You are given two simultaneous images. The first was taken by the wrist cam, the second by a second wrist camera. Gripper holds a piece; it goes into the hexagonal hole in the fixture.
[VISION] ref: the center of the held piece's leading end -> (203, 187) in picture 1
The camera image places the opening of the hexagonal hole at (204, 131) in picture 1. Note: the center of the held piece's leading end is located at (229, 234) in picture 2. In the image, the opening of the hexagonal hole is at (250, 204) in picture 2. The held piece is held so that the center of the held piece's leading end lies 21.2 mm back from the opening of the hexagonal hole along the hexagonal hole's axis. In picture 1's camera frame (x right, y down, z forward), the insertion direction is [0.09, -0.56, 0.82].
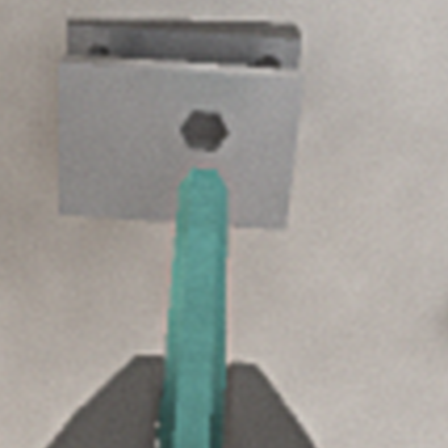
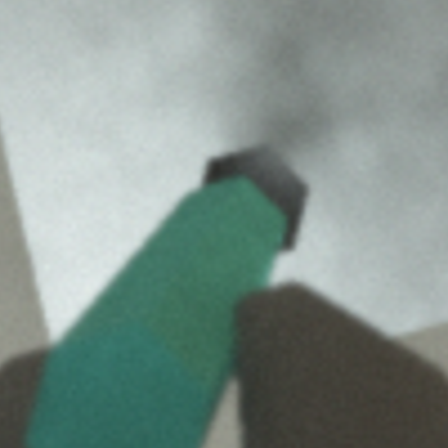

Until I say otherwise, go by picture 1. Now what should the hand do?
It's lined up and straight, so guide it straight in.

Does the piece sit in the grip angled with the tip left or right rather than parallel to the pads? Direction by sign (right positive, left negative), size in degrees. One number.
-1
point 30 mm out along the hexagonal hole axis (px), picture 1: (201, 213)
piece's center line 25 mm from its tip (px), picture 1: (199, 269)
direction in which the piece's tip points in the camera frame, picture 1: [0.09, -0.56, 0.82]
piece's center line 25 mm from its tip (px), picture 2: (202, 279)
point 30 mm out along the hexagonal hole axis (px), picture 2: (223, 249)
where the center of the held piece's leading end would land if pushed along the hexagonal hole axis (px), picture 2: (248, 204)
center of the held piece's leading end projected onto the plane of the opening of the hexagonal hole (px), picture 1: (205, 131)

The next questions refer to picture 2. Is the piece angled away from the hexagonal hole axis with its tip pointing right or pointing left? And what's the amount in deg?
0°
